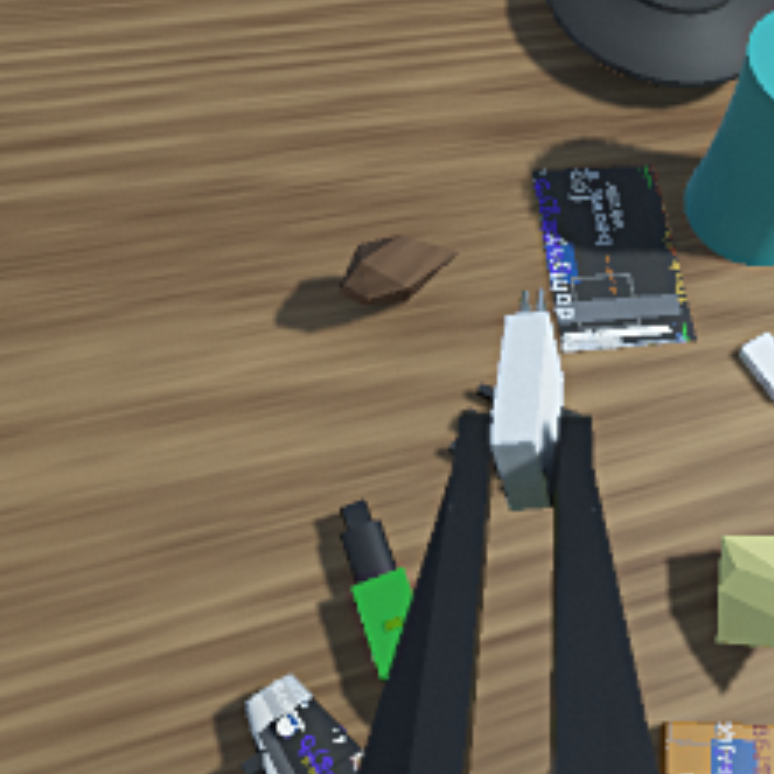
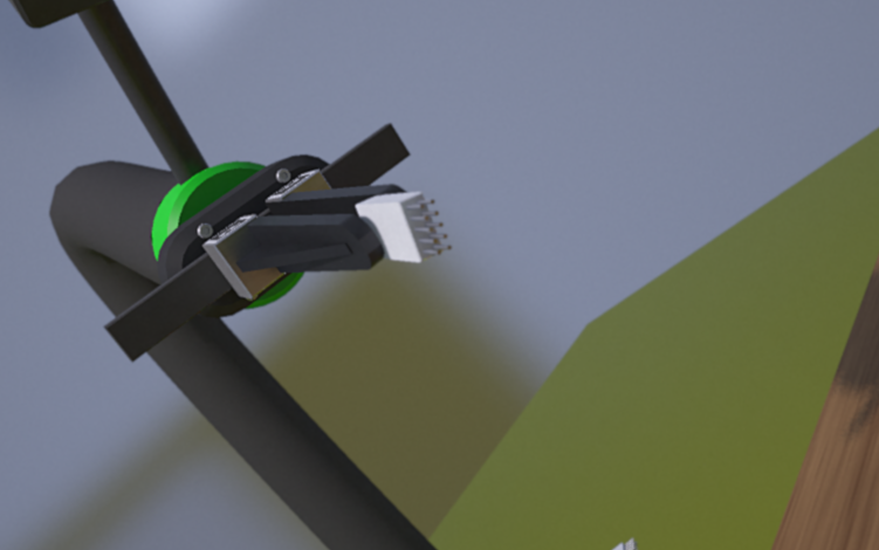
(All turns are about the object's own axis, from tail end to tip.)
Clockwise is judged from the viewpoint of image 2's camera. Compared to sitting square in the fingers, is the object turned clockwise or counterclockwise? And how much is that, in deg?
13° clockwise

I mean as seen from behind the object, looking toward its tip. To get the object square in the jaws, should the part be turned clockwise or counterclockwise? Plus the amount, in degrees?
13° clockwise
